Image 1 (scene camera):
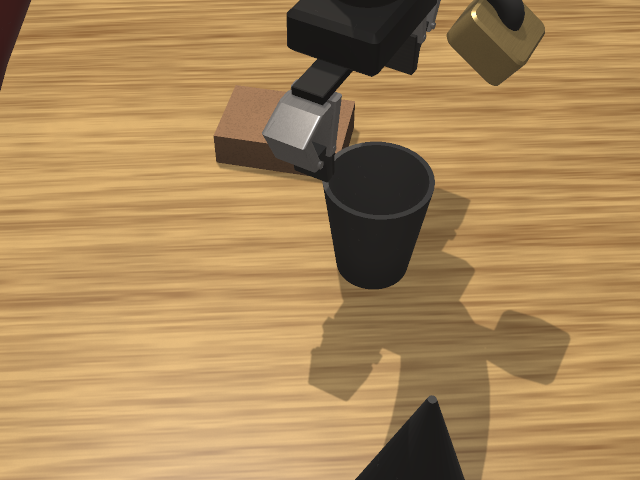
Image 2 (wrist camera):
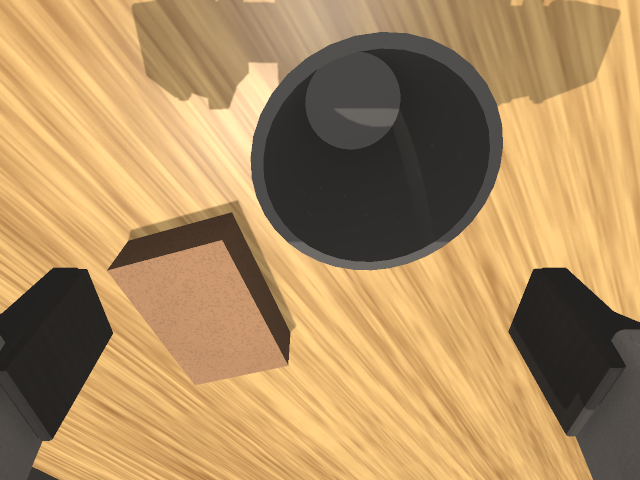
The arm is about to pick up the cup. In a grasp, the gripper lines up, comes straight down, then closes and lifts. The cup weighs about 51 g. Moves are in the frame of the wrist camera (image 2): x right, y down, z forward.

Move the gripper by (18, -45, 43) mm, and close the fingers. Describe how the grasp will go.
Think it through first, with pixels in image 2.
Open fingertips: (218, 160) and (508, 161)
Their height above the table: 46 mm
Way in: clear.
The fingers overlap it by 33 mm from their tips.
Width at the pads: 68 mm
Once gripped, the pads press on it about 10° from head-on.
Weight: about 51 g
Center of mass: (360, 126), 11 mm horizontally from the middle of where it's gripped
The pads can hold that.
Answer: It's held firmly, and lifts cleanly.

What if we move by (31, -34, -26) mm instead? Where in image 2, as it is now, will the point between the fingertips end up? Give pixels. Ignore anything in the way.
(476, 141)

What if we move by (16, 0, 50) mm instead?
(357, 281)
